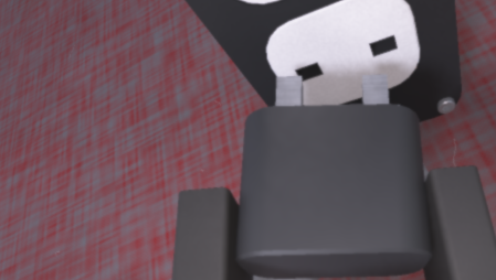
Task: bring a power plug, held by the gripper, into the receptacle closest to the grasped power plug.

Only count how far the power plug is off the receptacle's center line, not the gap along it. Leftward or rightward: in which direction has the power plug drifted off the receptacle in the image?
Leftward
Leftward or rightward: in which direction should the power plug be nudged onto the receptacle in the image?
Rightward
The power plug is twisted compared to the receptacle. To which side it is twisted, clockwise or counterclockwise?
Clockwise
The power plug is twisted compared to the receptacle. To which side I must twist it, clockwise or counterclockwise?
Counterclockwise
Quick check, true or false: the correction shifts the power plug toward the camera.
False
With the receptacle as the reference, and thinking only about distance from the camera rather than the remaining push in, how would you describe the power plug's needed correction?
Further from the camera
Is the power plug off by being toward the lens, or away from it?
Toward the lens, 3.0 mm.
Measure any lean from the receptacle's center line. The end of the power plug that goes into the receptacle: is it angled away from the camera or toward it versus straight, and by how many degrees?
Toward the camera, 4°
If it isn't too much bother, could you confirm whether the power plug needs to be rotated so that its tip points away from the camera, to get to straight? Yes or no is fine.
Yes
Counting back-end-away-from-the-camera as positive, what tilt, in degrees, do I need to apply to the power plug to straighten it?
-4 degrees
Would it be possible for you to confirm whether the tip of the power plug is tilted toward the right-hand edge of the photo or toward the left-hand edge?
It is tilted toward the right-hand edge.
